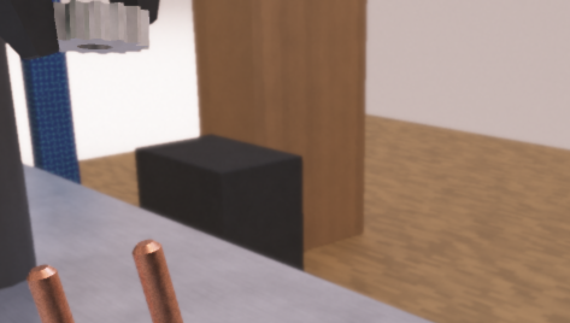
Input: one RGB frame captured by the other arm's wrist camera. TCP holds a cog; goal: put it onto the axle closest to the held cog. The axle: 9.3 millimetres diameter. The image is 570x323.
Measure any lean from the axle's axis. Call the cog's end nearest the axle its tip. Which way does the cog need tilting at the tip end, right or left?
Right
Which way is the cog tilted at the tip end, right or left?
Left
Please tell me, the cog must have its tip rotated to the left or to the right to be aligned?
To the right.
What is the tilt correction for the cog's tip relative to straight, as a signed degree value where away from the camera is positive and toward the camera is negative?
+12.9°
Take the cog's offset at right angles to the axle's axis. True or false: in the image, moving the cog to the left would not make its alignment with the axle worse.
True
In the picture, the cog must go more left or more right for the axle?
More left
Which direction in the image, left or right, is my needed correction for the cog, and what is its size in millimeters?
Left, 2 mm
